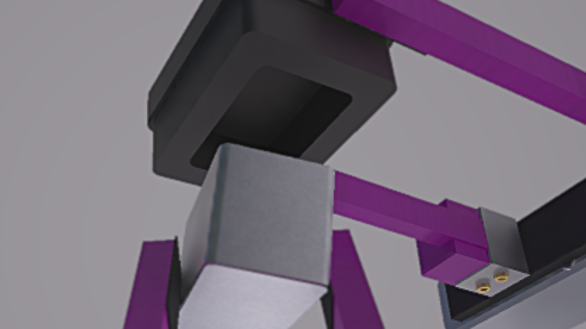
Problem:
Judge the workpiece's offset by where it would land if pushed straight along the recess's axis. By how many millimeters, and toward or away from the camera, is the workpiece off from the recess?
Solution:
4 mm toward the camera.
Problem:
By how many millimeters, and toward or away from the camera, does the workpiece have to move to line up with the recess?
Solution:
4 mm away from the camera.
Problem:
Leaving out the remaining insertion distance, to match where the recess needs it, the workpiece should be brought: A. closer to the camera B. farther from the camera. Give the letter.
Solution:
B
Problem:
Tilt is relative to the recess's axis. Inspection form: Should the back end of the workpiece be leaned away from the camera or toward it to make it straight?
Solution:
The back end should be leaned 4° toward the camera.
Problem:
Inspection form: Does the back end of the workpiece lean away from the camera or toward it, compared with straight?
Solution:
The back end leans 4° away from the camera.
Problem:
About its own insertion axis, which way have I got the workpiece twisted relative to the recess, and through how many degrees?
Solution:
Counterclockwise, through 13 degrees.
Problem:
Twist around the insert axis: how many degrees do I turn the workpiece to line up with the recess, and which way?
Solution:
13°, clockwise
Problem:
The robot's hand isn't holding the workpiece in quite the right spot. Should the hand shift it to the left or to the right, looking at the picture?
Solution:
It should shift it to the right.
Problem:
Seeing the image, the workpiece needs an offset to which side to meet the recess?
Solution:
The right
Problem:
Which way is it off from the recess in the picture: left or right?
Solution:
Left
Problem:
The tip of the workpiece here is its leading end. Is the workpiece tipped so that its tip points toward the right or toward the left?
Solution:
Its tip points toward the right.
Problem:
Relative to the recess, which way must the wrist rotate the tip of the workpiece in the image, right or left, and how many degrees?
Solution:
Left, 9 degrees
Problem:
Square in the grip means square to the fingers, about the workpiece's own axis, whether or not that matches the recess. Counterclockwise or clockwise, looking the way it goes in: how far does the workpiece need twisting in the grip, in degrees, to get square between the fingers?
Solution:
counterclockwise, 17 degrees
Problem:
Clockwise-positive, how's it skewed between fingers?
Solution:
+17°
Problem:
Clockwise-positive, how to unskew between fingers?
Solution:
-17°
